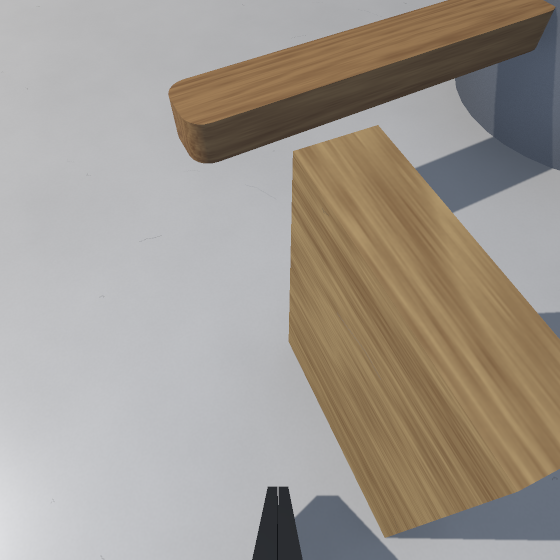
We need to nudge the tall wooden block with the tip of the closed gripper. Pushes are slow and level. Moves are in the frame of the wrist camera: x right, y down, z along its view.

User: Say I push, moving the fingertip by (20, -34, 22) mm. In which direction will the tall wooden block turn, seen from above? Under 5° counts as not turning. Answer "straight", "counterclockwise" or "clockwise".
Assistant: clockwise

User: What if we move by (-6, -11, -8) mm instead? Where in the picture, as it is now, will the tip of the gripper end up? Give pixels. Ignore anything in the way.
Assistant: (255, 473)

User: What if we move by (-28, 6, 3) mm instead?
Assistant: (174, 519)

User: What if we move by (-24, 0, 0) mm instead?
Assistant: (185, 502)
